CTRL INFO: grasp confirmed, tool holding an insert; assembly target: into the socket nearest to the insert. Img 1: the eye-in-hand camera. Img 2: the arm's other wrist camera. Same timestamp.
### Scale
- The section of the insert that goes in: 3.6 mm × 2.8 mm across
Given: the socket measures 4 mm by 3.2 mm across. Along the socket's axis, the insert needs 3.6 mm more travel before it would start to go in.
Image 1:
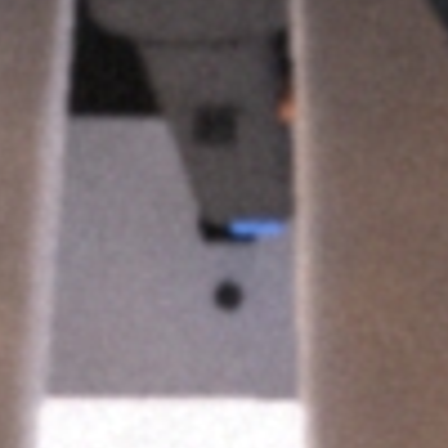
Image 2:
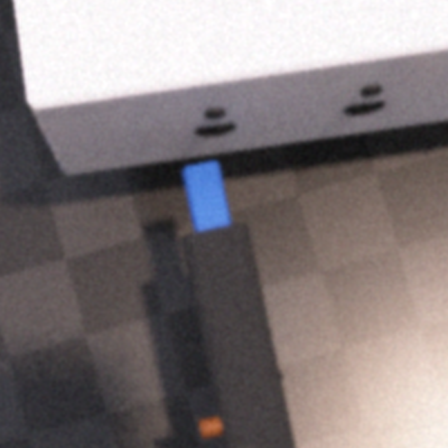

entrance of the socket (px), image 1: [229, 224]
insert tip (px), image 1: [257, 218]
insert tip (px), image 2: [200, 167]
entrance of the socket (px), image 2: [215, 129]
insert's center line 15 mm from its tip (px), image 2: [233, 321]
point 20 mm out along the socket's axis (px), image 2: [244, 336]
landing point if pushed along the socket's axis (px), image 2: [195, 130]
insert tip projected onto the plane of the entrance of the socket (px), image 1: [258, 233]
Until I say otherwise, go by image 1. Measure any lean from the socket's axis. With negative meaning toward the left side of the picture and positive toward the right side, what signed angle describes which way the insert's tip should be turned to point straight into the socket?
-4°
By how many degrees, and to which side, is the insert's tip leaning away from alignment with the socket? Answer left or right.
4 degrees, right
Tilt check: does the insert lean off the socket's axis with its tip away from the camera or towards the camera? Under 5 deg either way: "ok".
ok
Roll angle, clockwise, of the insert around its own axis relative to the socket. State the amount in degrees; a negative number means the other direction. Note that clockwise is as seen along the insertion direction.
0
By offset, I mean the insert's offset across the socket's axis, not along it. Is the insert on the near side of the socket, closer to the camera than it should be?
Yes
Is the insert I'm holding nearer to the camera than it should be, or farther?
It's nearer than it should be.
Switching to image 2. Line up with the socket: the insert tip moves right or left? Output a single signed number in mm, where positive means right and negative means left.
1.9
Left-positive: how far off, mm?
1.9 mm
